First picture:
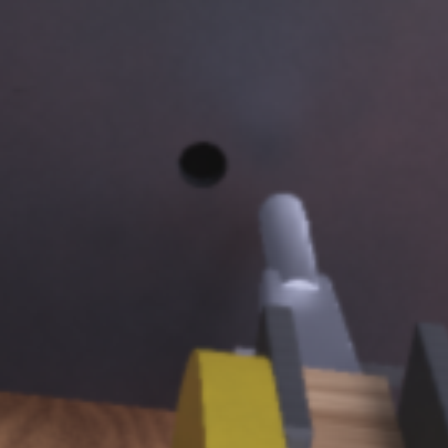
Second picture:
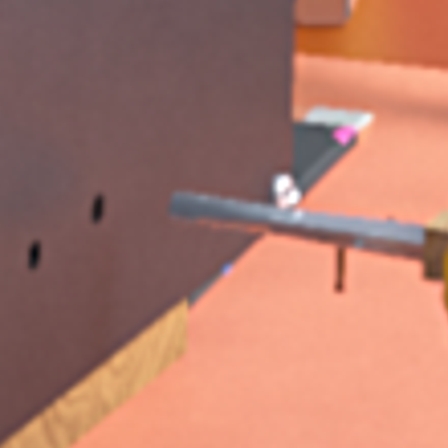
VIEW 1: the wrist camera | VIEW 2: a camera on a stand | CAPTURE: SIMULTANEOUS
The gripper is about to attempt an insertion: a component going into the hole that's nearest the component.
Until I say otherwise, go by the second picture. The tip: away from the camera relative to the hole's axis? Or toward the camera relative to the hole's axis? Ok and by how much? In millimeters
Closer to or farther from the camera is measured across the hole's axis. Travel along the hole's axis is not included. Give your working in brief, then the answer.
The second picture: tip at (174, 205), hole at (98, 208)
The first picture: tip at (281, 214), hole at (202, 165)
Let g be the gap along the axis, d the offset away from the second picture's camera, and s the offset downward in the second picture
s ≈ -1.9 mm
In the second picture it looks 9.9 mm out along the axis: 0.92 g + 0.39 d = 9.9
In the first picture it looks 5.9 mm across the axis (right is positive): 0.82 d - 0.57 s = 5.9
Solving: g = 8.3 mm, d = 5.9 mm
=> 5.9 mm away
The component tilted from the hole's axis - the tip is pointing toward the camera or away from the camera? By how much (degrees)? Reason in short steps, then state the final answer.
If it were straight, the component would be seen about 68° from end-on
It's seen about 68° from end-on
Its tail end leans 68 - 68 = 0°
=> 0 deg
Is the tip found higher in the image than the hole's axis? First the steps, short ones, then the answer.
Tip at (174, 205), hole at (98, 208)
Gap along the axis ≈ 8.3 mm
Pushed straight in, it lands at (117, 196)
Its miss has a component of 14.6 px up in the image
Scale that way ≈ 7.57 px/mm
Offset = 14.6 / 7.57 = 1.9 mm
=> Yes
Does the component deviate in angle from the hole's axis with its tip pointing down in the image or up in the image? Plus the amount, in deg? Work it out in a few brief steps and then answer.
Tip at (174, 205)
30 mm back along its center line: (386, 237)
If it were straight, that would be at (386, 237)
The difference has a component of 0.0 px down in the image
At about 7.75 px/mm, that's 0.0 / 7.75 = 0.0 mm
Its tail end leans asin(0.0 / 30) = 0° that way
=> 0 deg
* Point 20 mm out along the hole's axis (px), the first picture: (211, 257)
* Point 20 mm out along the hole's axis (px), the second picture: (237, 230)
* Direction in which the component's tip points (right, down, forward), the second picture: [-0.87, -0.19, 0.46]
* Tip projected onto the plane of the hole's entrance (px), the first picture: (275, 178)
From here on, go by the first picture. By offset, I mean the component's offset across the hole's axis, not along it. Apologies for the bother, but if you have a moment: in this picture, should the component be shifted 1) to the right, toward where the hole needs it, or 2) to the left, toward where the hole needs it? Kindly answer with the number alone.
2
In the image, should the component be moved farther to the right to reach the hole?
No
